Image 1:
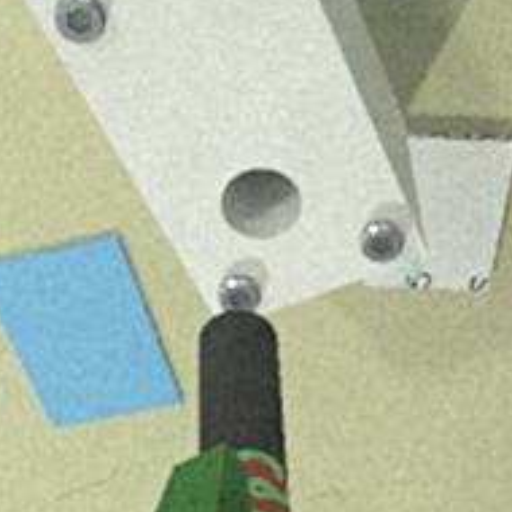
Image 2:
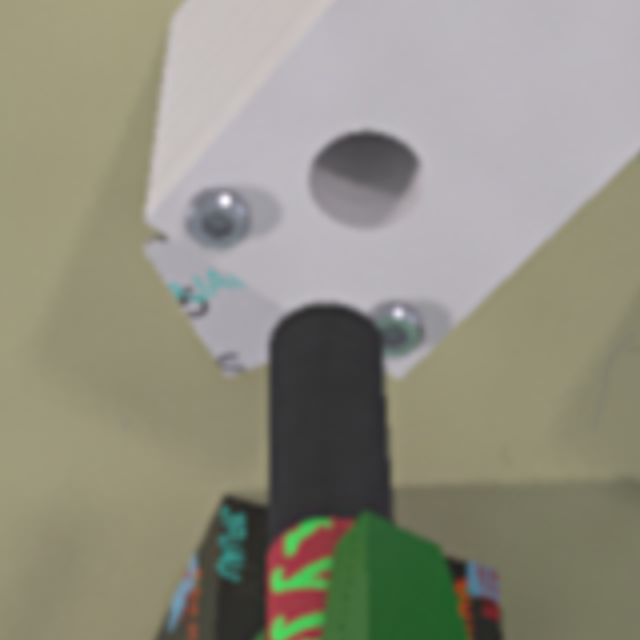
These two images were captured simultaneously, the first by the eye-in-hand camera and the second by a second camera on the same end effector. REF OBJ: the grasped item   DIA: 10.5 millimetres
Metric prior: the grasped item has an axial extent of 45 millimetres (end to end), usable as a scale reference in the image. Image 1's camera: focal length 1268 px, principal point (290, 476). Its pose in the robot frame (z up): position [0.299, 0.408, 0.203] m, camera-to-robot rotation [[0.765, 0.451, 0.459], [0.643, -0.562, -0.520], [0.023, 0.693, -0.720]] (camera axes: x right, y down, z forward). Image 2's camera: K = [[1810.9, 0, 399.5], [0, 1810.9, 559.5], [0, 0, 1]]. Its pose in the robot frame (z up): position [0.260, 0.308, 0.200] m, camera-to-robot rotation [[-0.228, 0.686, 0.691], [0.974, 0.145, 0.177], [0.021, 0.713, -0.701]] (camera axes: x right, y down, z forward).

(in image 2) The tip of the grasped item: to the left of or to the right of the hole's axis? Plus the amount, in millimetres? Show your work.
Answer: Tip at (325, 344), hole at (366, 181)
Gap along the axis ≈ 28.6 mm
Pushed straight in, it lands at (328, 167)
Its miss has a component of 38.6 px to the left
Scale that way ≈ 9.77 px/mm
Offset = 38.6 / 9.77 = 4.0 mm
=> 4.0 mm left

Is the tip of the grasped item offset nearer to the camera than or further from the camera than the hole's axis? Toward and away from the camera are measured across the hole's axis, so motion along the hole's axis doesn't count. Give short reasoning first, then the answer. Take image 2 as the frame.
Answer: Image 2: tip at (325, 344), hole at (366, 181)
Image 1: tip at (238, 340), hole at (261, 204)
Let g be the gap along the axis, d the offset away from image 2's camera, and s the offset to the right in image 2
s ≈ -3.9 mm
In image 2 it looks 14.5 mm out along the axis: 0.55 g + 0.83 d + 0.02 s = 14.5
In image 1 it looks -3.3 mm across the axis (right is positive): 0.89 d + 0.46 s = -3.3
Solving: g = 29.1 mm, d = -1.7 mm
=> nearer

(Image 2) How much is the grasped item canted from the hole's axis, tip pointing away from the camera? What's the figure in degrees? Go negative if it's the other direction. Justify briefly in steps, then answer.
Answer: Tip at (325, 344)
20 mm back along its center line: (330, 498)
If it were straight, that would be at (324, 495)
The difference has a component of 3.1 px further from the camera
At about 8.71 px/mm, that's 3.1 / 8.71 = 0.4 mm
Its rear end leans asin(0.4 / 20) = 1° that way, so its tip points nearer to the camera
=> -1

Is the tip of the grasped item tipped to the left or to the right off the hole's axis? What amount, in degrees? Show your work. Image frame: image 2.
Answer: Tip at (325, 344)
20 mm back along its center line: (330, 498)
If it were straight, that would be at (324, 495)
The difference has a component of 6.3 px to the right
At about 12.01 px/mm, that's 6.3 / 12.01 = 0.5 mm
Its rear end leans asin(0.5 / 20) = 1° that way, so its tip points to the left
=> 1° left
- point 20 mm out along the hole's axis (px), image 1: (262, 284)
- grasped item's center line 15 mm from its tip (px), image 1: (240, 414)
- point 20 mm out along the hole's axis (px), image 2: (368, 300)
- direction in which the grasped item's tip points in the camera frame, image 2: [-0.05, -0.73, 0.69]
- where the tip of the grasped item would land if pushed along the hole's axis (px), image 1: (239, 220)

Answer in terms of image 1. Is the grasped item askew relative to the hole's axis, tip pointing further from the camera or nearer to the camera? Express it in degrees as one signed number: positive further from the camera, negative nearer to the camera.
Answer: 1

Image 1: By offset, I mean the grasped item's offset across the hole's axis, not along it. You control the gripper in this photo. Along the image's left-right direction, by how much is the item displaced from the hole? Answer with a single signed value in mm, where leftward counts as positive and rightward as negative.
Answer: +3.2 mm

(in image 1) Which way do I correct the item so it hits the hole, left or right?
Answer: right

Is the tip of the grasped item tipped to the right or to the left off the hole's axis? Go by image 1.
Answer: left

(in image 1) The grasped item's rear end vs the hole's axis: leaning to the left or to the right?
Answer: right
